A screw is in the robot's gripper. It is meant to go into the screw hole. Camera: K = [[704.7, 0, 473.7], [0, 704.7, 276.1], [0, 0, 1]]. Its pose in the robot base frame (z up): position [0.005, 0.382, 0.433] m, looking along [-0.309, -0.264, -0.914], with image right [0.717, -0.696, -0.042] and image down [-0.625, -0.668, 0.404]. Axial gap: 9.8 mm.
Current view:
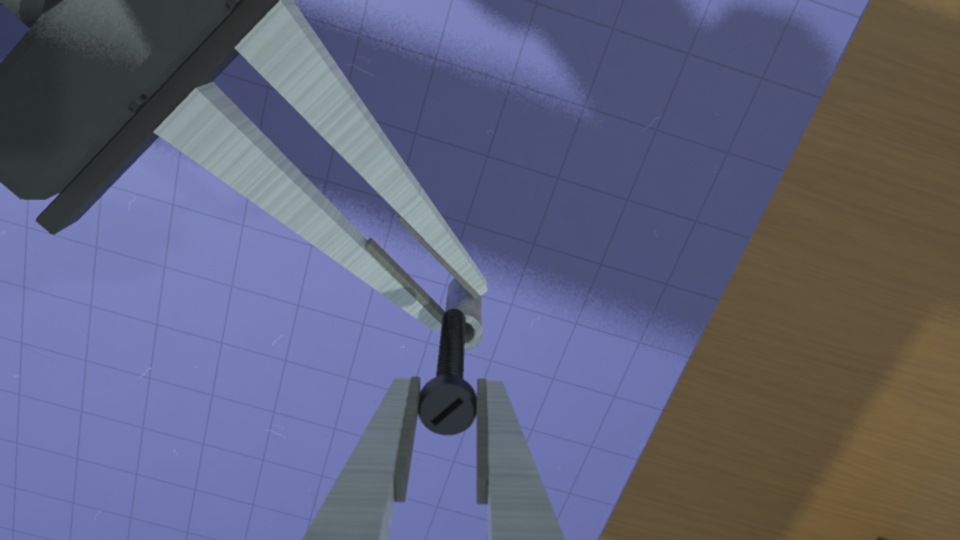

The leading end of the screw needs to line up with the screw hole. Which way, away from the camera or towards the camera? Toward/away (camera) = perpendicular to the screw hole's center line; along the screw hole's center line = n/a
Away
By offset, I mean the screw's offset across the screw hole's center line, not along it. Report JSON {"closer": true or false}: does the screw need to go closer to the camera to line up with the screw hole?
{"closer": false}
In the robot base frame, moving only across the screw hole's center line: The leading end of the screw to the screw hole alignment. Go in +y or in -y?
-y
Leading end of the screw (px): (454, 318)
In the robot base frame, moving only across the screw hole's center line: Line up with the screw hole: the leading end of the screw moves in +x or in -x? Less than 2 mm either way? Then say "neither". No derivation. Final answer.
-x
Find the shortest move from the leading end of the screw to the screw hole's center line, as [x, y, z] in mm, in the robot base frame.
[-4.5, -7.5, 0.5]
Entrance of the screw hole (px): (462, 333)
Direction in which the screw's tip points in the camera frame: [0.00, -0.35, 0.94]
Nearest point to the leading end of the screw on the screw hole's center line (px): (462, 349)
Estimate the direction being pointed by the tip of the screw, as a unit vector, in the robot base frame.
[-0.07, -0.02, -1.00]
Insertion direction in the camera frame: [0.00, -0.34, 0.94]
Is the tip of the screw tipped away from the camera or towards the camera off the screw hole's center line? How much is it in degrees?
0°
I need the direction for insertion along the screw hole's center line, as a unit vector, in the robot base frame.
[-0.07, -0.02, -1.00]
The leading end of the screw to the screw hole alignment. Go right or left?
Right
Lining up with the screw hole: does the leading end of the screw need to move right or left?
Right
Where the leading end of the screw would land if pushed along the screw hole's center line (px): (455, 303)
